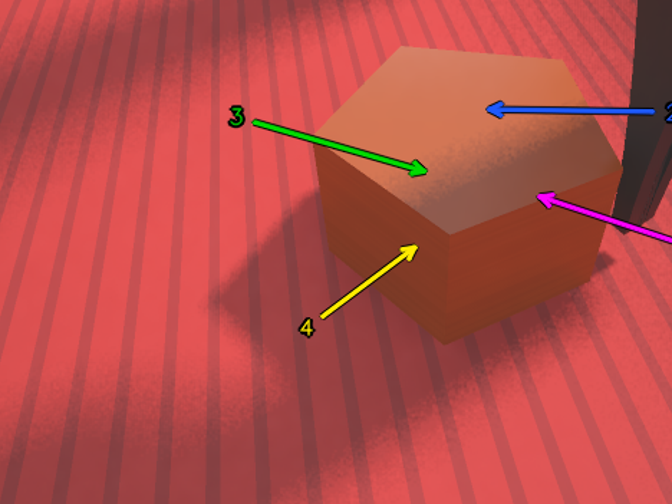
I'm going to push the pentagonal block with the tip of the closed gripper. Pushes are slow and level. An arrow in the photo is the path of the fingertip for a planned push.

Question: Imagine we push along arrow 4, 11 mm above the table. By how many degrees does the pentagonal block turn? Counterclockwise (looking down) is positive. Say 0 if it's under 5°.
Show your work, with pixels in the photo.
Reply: The push goes from (322, 316) to (414, 247).
In the photo, it goes mostly right.
The center of mass is at (464, 182). Projected to the push's height, it's at (463, 207).
The push's line passes through the center of mass.
Pushing right, through the center of mass, slides it with almost no turn.
Answer: 0
